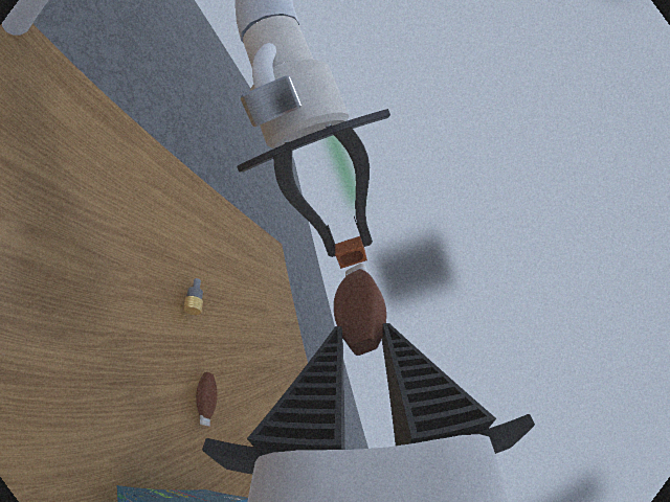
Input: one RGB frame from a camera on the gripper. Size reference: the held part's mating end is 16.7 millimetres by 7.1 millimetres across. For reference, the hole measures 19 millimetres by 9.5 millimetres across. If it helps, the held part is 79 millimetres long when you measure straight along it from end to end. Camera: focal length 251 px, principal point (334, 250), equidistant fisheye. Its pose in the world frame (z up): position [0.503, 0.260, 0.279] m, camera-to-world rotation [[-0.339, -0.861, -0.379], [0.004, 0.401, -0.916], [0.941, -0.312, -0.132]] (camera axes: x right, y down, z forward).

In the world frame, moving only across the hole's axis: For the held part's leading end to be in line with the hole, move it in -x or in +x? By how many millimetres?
+x, 6.2 mm

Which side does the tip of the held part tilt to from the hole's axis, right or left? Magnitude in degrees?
0°

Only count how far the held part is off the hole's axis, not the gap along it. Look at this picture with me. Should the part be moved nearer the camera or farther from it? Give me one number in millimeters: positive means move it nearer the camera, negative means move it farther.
+5.8 mm

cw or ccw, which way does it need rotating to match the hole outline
cw

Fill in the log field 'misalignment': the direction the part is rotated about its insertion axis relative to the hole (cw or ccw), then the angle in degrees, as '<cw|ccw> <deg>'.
ccw 10

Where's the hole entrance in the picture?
(351, 258)

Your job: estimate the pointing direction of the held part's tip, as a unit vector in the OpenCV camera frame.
[0.01, -0.42, 0.91]

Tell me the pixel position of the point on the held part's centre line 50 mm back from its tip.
(360, 311)

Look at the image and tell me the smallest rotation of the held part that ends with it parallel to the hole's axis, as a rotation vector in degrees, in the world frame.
[0, 0, -1]

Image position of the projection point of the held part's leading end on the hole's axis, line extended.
(351, 263)

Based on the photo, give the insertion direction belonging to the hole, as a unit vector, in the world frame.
[0.00, -1.00, 0.03]

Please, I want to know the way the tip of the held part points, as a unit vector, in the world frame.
[0.02, -1.00, 0.03]

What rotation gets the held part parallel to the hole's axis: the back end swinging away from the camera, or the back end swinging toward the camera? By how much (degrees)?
Toward, 1°

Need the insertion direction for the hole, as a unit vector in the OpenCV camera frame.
[0.02, -0.41, 0.91]

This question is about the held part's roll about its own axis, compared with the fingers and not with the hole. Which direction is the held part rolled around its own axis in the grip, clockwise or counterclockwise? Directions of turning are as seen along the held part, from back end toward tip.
Counterclockwise

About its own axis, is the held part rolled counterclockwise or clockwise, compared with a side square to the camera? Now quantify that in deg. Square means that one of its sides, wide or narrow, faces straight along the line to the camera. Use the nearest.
Counterclockwise, 21°

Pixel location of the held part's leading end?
(355, 270)

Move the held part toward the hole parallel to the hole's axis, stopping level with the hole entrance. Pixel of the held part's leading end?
(354, 264)

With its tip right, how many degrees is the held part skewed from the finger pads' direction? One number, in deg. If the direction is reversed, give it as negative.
0

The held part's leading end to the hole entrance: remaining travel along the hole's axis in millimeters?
9.3 mm
